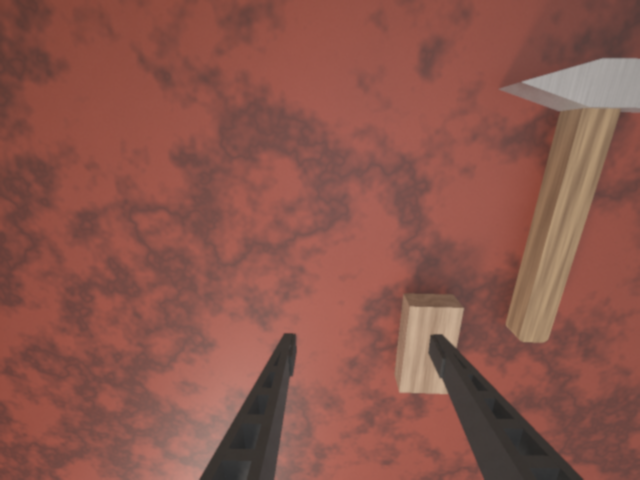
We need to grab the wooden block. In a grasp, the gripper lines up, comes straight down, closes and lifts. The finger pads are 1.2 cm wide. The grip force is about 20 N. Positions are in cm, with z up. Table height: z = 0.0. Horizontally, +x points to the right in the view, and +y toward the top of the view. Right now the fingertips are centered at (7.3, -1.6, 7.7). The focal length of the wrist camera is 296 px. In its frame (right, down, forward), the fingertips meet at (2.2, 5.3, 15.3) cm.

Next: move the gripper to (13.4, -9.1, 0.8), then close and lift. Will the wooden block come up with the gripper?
Yes.
